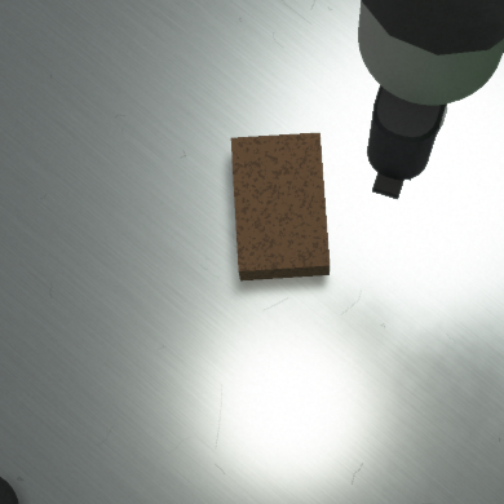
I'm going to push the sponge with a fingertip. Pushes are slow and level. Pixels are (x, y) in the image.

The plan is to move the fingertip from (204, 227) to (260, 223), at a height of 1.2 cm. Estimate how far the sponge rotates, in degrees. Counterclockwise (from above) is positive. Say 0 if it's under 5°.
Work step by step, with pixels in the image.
In the image, it goes mostly right.
The center of mass is at (280, 206).
The push's line passes below the center of mass.
Pushing right, below the center of mass, turns it counterclockwise.
Answer: 13
